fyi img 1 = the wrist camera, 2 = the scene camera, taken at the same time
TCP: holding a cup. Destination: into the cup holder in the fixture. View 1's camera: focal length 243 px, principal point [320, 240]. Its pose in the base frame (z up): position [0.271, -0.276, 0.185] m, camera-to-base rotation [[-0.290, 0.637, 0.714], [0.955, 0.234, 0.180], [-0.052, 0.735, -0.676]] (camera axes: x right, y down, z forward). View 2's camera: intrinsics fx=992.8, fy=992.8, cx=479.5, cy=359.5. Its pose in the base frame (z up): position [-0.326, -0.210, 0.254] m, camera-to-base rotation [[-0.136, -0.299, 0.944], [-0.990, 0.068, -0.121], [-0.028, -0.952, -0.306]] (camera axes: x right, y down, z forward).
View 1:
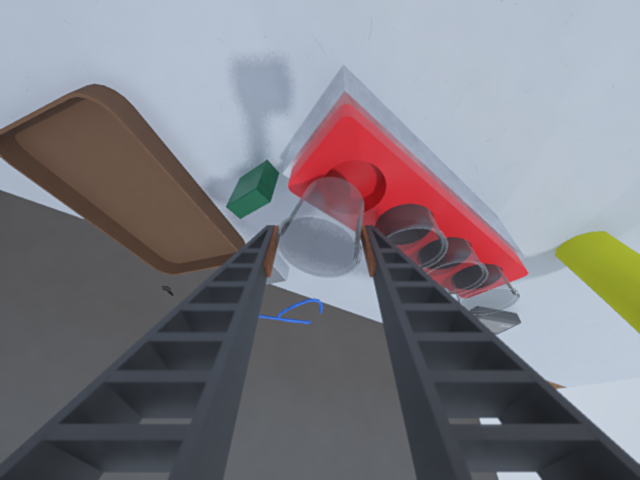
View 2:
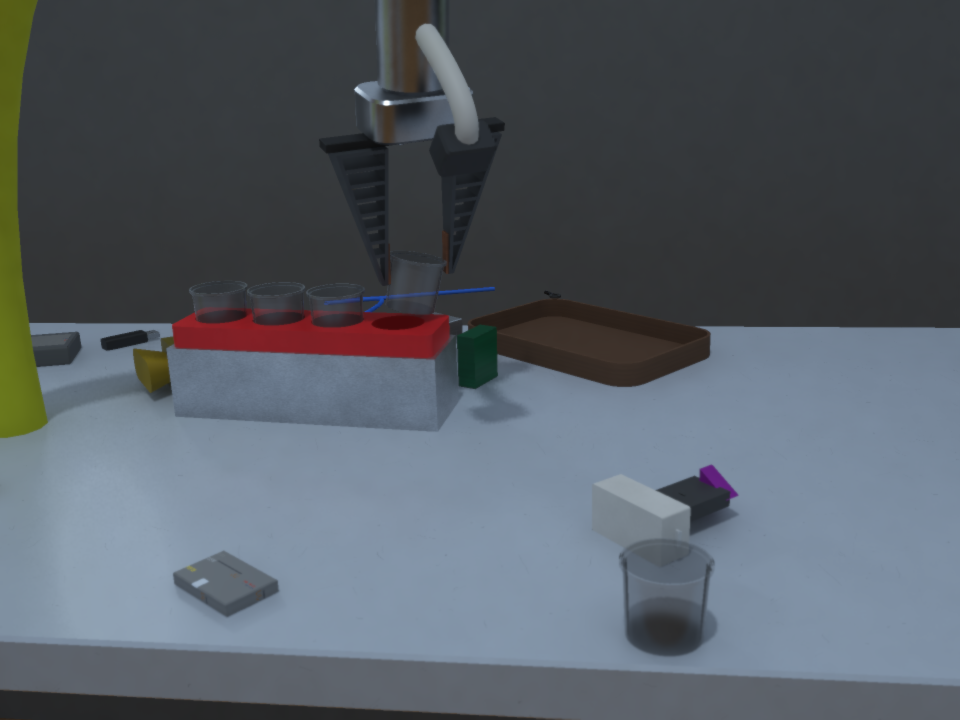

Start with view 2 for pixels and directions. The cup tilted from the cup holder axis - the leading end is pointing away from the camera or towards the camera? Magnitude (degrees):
Towards, 1 degree
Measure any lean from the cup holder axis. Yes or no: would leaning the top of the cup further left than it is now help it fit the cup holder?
yes
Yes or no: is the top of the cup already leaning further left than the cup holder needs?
no
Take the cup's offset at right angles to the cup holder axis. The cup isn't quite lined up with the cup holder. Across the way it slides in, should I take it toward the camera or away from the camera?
toward
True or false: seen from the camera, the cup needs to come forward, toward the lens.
True
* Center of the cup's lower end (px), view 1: [333, 204]
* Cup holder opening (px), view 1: [353, 189]
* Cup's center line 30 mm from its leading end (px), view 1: [320, 240]
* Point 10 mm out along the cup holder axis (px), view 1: [353, 200]
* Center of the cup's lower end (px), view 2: [410, 307]
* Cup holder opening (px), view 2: [398, 322]
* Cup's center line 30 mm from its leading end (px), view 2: [416, 266]
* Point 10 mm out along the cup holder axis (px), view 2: [397, 308]
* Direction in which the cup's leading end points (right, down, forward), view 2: [-0.17, 0.95, 0.26]
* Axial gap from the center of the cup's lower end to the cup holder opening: 8.0 mm
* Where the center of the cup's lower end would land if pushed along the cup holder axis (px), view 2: [410, 318]
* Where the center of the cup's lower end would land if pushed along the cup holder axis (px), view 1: [333, 195]
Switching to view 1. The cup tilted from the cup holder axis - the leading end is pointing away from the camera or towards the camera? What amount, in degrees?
Away, 4 degrees
